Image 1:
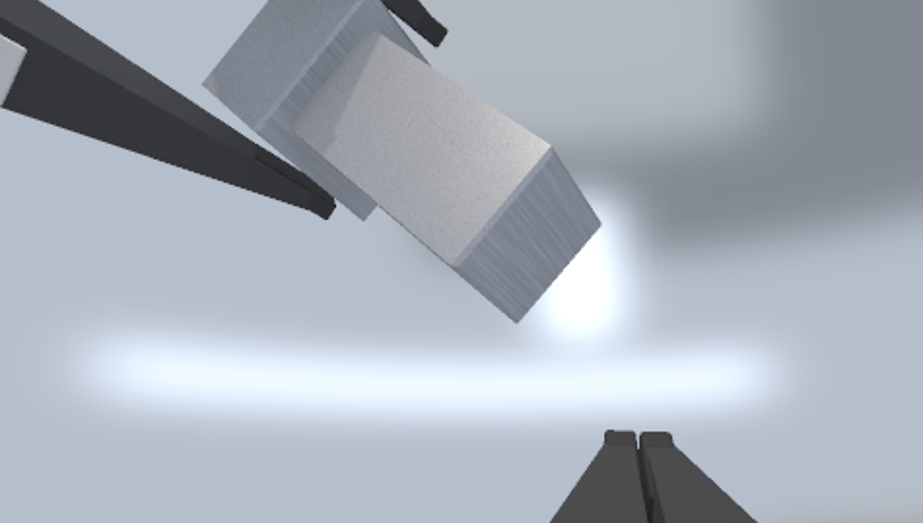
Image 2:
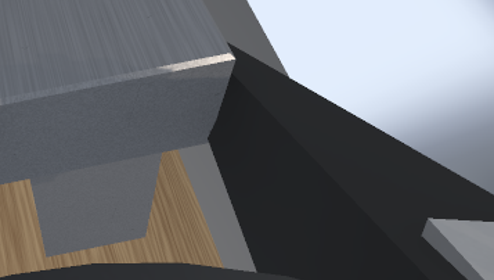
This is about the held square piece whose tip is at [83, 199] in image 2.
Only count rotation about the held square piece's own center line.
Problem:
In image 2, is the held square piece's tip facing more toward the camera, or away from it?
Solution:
Away

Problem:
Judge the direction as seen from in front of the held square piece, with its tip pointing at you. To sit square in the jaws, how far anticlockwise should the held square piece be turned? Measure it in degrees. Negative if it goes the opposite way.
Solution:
13

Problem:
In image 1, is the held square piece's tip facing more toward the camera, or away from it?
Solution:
Toward

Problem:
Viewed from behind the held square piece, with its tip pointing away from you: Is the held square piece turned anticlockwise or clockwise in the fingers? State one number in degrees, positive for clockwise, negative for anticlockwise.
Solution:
-13
